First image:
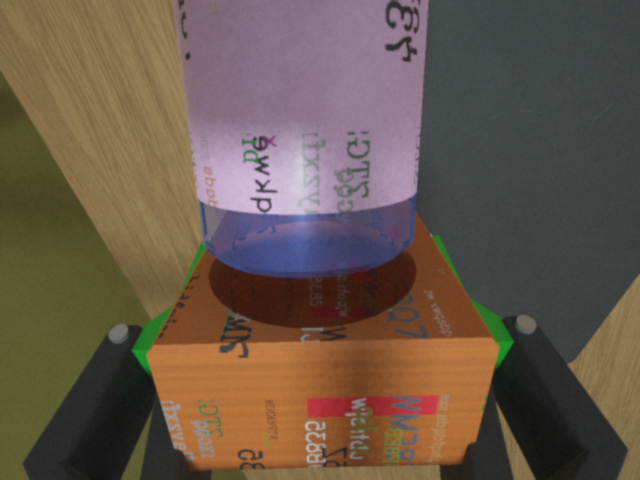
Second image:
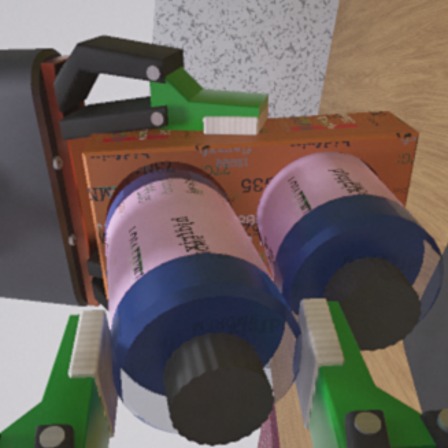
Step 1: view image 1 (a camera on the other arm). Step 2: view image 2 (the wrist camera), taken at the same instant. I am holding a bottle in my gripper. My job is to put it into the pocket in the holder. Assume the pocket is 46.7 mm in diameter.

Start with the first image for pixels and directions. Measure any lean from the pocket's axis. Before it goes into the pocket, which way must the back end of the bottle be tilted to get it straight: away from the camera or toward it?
The back end must be tilted 8° toward the camera.
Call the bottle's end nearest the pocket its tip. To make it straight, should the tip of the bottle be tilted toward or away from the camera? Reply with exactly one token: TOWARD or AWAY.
AWAY
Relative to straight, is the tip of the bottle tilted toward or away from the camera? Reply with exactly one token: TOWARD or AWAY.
TOWARD
